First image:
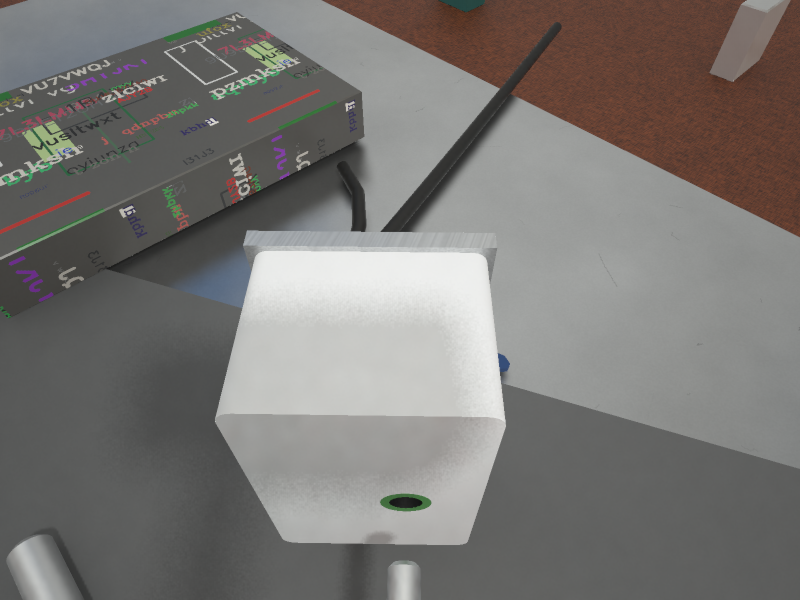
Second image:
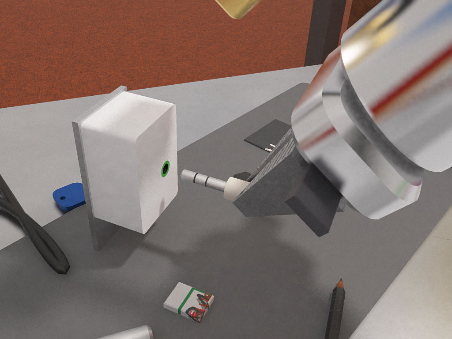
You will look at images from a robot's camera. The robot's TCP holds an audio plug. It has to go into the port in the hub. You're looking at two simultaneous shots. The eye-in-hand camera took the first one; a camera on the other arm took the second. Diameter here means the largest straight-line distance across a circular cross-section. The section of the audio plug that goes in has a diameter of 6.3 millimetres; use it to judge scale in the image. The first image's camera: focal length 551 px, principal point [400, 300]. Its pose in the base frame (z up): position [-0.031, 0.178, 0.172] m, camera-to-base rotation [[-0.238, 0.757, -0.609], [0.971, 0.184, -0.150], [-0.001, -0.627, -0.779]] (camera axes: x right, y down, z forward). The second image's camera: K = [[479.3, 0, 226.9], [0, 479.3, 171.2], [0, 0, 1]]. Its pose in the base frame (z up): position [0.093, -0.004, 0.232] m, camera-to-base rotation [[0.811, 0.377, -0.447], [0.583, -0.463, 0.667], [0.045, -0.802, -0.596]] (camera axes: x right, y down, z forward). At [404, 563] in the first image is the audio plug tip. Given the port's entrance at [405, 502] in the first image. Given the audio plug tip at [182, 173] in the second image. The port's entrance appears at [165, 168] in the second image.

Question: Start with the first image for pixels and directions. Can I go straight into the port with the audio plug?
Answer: Yes. It's lined up and straight, so push it straight in.
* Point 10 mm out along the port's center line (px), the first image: [405, 554]
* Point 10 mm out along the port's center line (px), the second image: [180, 173]
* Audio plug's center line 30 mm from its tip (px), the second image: [228, 187]
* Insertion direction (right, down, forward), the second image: [-0.92, -0.26, 0.29]
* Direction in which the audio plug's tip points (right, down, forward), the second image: [-0.92, -0.27, 0.29]
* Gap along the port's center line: 12 mm
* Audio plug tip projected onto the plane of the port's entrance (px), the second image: [165, 168]
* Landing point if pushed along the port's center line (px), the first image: [405, 502]
